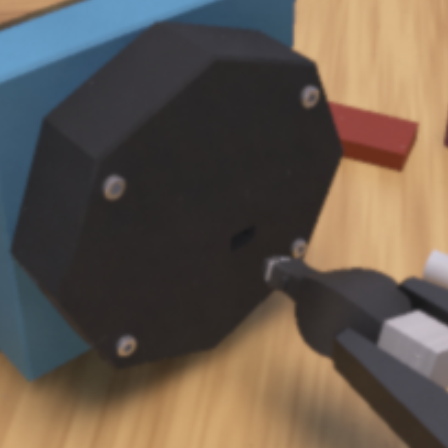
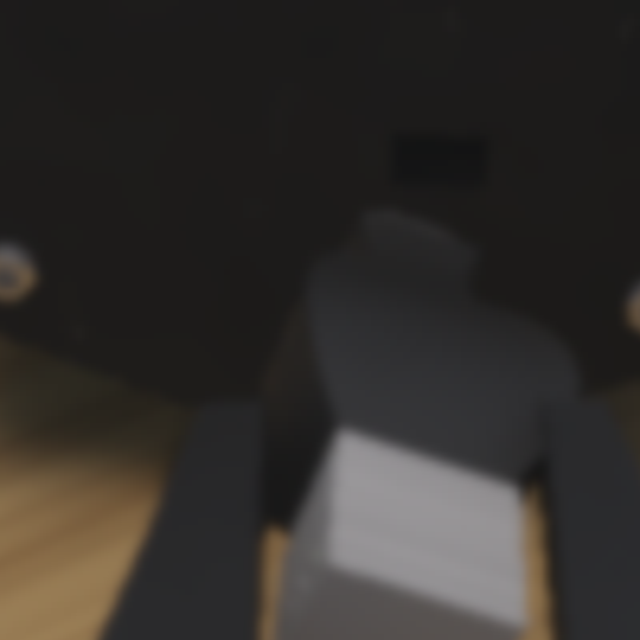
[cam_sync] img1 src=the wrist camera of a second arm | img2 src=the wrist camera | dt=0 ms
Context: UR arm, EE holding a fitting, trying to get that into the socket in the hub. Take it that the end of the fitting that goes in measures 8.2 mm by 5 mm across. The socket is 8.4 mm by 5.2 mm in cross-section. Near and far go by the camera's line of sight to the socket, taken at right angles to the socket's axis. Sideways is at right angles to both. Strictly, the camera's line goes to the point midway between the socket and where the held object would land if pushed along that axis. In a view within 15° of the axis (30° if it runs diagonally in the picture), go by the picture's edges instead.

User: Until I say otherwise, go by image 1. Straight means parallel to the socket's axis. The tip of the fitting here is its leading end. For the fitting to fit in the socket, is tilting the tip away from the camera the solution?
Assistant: No
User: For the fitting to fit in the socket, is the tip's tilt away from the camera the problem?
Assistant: Yes
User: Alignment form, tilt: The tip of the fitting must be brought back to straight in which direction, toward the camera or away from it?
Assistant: The tip must be brought back 3° toward the camera.
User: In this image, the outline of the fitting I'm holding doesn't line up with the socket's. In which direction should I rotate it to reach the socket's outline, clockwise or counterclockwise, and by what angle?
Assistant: Counterclockwise, 20°.
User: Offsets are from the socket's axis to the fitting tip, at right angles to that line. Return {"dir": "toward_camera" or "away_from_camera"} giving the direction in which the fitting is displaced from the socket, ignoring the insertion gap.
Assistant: {"dir": "toward_camera"}
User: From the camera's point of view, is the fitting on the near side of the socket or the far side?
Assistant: The near side.
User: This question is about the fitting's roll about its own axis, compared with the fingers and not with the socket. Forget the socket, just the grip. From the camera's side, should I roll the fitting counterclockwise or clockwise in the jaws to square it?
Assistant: counterclockwise
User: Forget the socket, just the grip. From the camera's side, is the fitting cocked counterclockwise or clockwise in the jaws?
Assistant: clockwise
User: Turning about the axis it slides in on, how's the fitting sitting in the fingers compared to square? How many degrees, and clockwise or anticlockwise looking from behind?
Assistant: 21 degrees clockwise
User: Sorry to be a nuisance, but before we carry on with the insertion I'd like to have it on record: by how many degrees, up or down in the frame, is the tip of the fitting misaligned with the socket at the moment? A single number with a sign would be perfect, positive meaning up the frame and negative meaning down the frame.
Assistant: -5°
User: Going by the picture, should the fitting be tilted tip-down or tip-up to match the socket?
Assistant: tip-up
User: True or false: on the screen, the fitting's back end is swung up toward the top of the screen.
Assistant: True
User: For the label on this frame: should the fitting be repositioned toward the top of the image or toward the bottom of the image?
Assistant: Top
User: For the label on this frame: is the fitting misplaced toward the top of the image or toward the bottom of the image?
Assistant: Bottom
